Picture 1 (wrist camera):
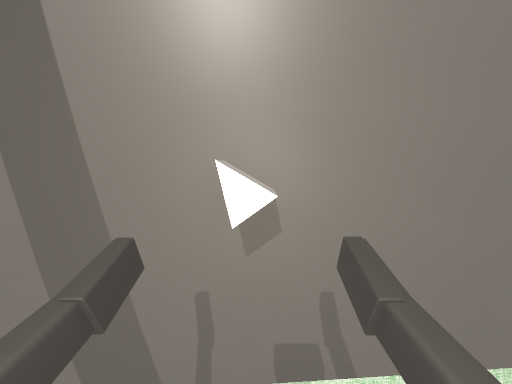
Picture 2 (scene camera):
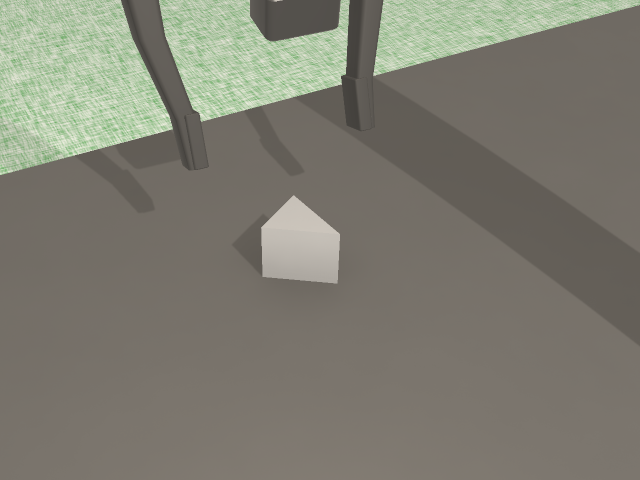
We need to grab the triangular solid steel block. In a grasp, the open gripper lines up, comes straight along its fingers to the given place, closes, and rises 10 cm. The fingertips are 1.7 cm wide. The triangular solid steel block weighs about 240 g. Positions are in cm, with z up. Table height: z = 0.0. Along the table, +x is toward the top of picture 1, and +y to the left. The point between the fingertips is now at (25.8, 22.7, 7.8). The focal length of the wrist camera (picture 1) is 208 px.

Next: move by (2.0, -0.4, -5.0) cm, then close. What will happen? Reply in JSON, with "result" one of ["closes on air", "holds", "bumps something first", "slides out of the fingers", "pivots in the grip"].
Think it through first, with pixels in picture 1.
Open fingertips: (184, 196) and (318, 195)
Their height above the table: 2.8 cm
Way in: clear.
The fingers overlap it by 1.5 cm from their tips.
Width at the pads: 3.5 cm
Once gripped, the pads press on it about 5° from head-on.
Weight: about 240 g
Center of mass: (244, 191)
The pads can hold that.
Answer: {"result": "holds"}

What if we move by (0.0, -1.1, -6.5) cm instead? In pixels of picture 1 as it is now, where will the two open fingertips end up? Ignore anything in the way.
(201, 219) and (321, 218)

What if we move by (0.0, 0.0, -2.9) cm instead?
(167, 233) and (320, 233)

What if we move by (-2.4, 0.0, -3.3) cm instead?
(171, 267) and (317, 266)
